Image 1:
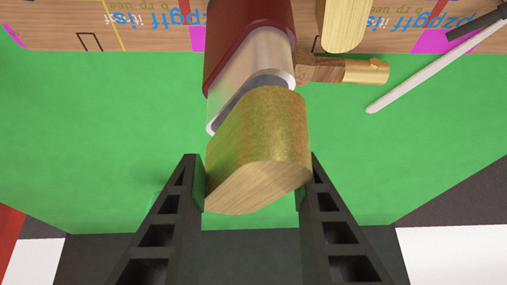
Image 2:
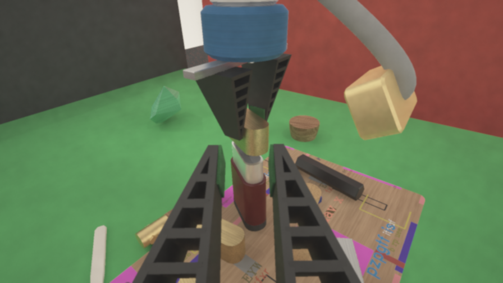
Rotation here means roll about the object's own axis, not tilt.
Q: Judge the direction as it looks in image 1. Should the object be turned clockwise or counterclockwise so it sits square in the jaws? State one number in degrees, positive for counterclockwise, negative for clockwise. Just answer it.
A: 27

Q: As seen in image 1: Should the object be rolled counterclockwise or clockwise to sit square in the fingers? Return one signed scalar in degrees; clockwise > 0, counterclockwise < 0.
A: -27

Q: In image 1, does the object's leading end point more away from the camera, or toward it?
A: away
